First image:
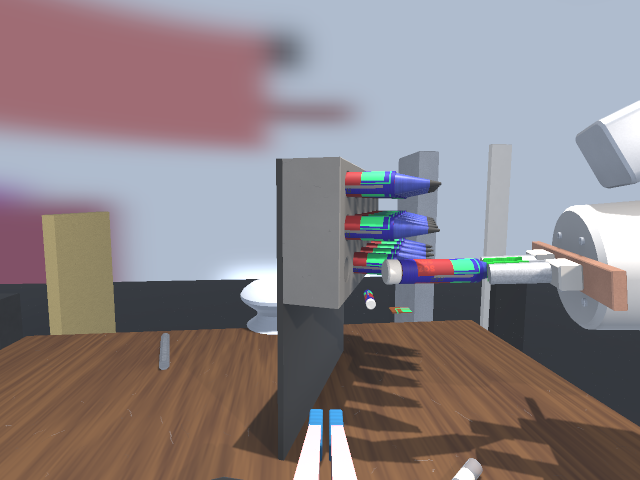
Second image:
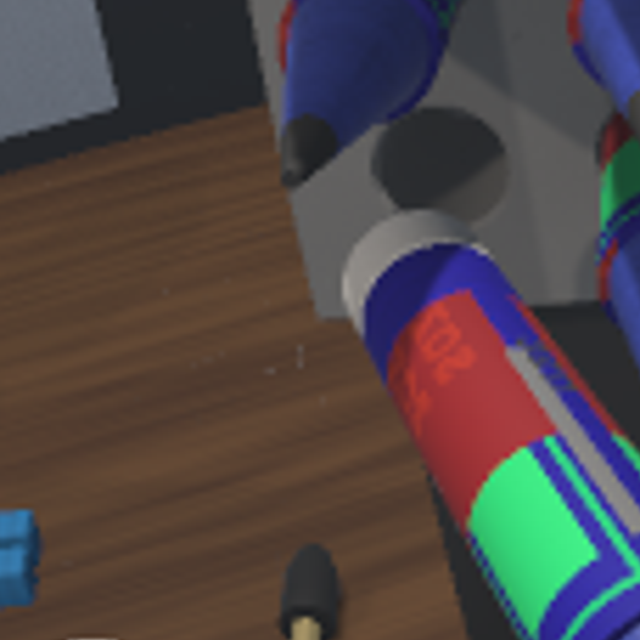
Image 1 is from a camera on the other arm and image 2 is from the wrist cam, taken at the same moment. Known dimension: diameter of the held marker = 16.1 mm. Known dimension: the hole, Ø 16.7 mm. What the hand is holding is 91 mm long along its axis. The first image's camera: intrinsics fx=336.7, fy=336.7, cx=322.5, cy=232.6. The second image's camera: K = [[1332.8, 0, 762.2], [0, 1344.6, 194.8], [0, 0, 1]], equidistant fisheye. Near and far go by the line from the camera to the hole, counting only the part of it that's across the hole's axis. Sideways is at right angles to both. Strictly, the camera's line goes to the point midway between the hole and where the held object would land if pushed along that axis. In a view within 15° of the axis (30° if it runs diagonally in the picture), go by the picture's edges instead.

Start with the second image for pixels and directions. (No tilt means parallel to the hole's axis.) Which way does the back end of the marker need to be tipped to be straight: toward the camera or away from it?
The back end needs to be tipped away from the camera.
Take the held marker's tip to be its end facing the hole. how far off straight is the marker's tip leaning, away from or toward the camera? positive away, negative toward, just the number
+10°
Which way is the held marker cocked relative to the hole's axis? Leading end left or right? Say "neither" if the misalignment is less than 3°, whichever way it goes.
Left
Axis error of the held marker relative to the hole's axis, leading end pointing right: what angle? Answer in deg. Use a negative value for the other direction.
-23
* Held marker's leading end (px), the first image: [384, 271]
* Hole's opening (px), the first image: [346, 269]
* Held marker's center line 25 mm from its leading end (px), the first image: [421, 271]
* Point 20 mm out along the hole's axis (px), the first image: [376, 271]
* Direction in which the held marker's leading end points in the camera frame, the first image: [-0.99, 0.00, -0.14]
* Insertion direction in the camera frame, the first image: [-0.96, -0.03, 0.28]
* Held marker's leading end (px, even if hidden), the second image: [412, 275]
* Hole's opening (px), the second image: [442, 171]
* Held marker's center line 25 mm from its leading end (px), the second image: [487, 396]
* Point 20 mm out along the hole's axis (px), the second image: [419, 252]
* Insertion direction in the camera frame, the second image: [-0.08, -0.46, 0.88]
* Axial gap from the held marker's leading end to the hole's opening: 25.1 mm
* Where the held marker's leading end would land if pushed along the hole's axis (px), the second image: [442, 169]
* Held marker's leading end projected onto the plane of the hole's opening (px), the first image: [346, 269]
